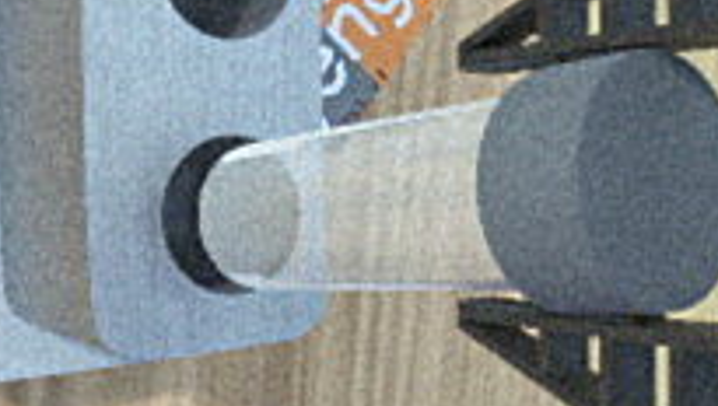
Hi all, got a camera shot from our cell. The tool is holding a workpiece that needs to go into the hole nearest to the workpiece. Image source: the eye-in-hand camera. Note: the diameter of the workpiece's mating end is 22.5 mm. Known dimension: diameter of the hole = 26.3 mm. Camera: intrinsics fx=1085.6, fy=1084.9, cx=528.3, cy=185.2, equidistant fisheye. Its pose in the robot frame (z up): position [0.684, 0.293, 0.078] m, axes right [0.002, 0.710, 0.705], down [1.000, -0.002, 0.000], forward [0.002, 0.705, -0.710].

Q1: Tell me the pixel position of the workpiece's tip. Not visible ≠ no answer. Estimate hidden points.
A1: (259, 216)
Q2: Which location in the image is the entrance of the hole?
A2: (233, 215)
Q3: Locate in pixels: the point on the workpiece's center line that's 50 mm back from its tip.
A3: (469, 197)
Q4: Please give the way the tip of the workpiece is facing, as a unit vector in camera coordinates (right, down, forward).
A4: [-0.70, 0.07, 0.71]
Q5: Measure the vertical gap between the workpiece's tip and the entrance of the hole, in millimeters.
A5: 9 mm
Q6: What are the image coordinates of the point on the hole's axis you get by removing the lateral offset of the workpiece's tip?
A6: (259, 216)
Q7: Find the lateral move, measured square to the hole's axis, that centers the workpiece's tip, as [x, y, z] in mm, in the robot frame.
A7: [0.0, 0.0, 0.0]
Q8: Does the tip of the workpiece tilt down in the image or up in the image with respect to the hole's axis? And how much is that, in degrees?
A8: down, 4°
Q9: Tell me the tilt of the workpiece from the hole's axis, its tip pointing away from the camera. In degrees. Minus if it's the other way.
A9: 1
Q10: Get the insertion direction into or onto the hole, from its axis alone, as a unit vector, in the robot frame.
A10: [0.00, 0.00, -1.00]
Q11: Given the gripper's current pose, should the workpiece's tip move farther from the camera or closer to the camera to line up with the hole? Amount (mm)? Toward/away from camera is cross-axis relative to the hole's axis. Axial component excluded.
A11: 0 mm
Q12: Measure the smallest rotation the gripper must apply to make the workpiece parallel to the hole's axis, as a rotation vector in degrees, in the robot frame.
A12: [0, 4, 0]
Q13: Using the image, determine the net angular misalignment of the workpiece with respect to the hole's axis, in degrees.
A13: 4°
